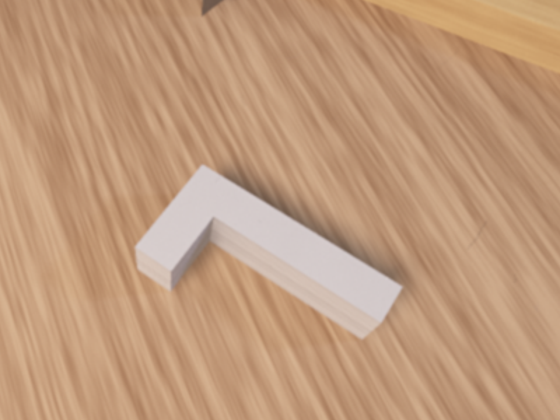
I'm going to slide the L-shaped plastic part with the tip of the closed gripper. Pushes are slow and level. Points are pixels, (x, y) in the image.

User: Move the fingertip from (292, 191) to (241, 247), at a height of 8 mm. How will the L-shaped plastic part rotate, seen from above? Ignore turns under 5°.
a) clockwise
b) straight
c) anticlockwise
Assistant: c
